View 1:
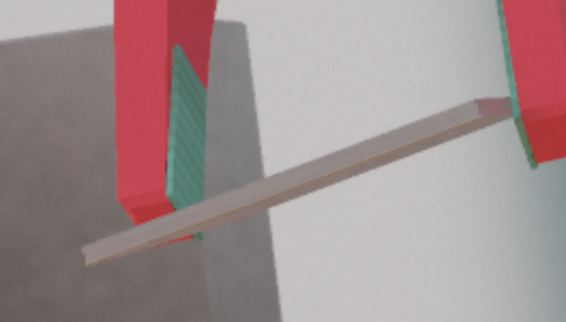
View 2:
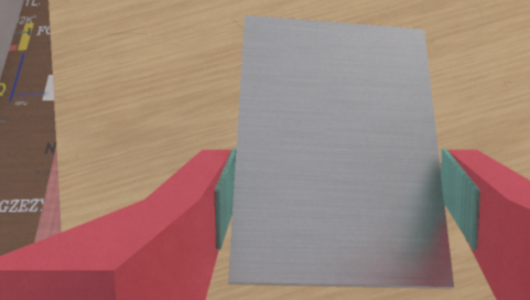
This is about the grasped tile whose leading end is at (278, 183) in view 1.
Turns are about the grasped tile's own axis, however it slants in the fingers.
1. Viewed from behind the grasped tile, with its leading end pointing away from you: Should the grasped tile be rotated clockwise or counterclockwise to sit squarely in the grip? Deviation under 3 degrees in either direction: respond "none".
counterclockwise
